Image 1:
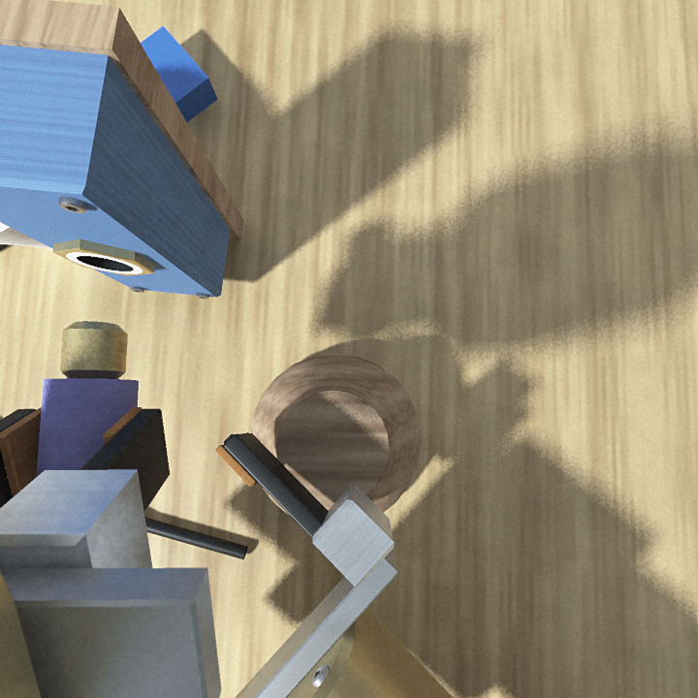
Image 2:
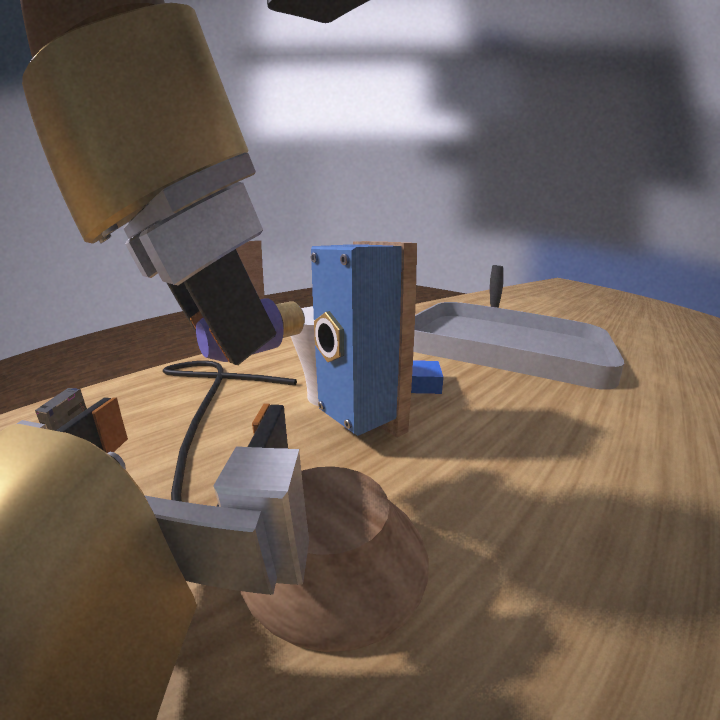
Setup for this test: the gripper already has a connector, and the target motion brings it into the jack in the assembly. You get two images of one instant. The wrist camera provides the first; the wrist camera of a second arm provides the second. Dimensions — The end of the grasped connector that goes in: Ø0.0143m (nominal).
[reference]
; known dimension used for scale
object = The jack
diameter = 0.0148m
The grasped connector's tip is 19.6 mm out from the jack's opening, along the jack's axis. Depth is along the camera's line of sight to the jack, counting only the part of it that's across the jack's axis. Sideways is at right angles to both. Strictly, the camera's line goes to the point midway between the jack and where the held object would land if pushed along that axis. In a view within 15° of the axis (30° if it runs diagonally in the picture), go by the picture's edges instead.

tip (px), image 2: (298, 317)
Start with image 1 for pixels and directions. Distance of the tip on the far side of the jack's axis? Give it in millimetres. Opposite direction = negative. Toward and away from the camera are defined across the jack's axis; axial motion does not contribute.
-18.2
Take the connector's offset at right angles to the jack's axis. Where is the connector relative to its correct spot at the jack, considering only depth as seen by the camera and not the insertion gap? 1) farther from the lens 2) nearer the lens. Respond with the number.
2
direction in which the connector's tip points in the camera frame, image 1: [0.00, -0.99, 0.11]
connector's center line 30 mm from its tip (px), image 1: (89, 445)
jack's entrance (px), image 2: (325, 337)
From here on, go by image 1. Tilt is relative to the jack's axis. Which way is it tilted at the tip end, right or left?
left
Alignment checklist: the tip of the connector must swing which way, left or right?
right
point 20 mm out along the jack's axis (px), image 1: (94, 331)
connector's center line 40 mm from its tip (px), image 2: (210, 337)
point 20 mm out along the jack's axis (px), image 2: (289, 346)
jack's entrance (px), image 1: (105, 264)
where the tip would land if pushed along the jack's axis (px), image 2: (335, 310)
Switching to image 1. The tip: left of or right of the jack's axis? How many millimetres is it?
right, 0.2 mm
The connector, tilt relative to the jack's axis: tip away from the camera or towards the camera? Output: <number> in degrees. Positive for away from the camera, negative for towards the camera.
3
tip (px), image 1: (96, 324)
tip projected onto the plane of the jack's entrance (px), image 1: (109, 249)
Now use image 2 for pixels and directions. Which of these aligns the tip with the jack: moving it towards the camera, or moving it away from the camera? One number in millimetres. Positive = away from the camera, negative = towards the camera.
13.6
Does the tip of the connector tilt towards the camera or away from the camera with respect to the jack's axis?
away
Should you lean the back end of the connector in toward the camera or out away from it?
away
